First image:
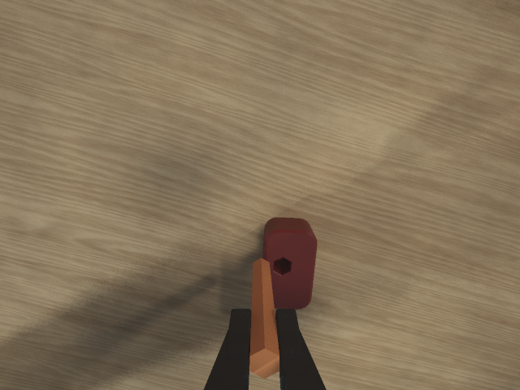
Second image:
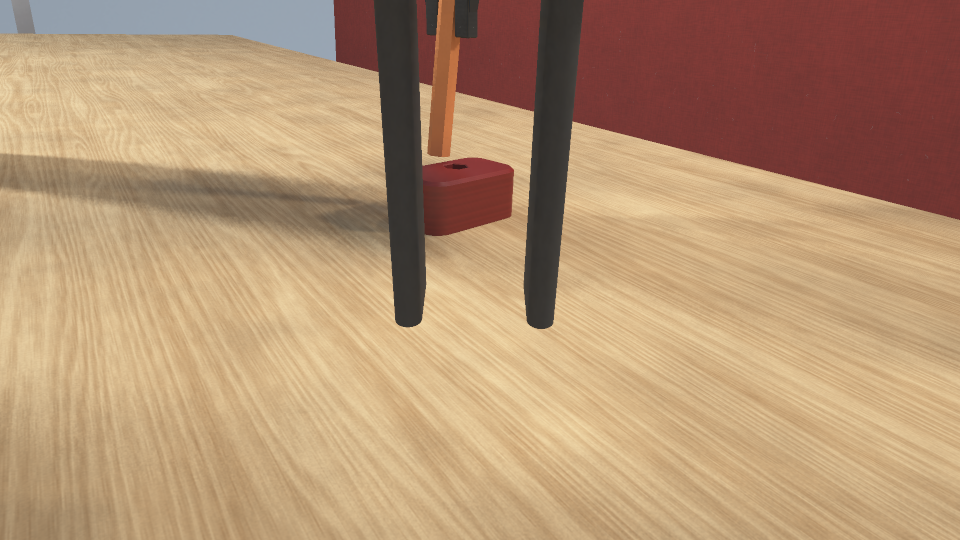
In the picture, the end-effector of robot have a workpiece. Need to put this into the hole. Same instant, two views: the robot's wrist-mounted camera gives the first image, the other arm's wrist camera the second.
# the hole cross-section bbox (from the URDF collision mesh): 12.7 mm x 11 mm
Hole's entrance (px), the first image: [282, 266]
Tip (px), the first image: [261, 266]
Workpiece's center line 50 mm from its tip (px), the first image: [262, 310]
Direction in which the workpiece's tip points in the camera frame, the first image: [-0.01, -0.16, 0.99]
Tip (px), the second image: [438, 155]
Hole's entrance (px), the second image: [455, 166]
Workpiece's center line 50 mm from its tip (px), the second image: [447, 51]
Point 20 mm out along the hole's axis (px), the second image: [456, 125]
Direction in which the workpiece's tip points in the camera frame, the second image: [-0.10, 0.94, 0.31]
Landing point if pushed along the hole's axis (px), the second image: [438, 160]
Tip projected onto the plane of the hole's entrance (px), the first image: [261, 264]
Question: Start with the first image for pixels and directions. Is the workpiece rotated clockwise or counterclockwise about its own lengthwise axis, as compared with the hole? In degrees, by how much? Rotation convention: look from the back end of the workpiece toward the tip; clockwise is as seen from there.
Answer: Counterclockwise, 3°
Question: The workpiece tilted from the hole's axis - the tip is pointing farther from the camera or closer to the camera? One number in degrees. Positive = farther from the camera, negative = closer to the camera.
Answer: 5
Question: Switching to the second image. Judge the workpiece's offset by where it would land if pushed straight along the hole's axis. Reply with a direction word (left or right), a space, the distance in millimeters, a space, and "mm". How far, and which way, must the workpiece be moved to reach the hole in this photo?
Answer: right 8.7 mm
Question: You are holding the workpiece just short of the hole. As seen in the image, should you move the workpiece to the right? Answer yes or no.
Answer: Yes
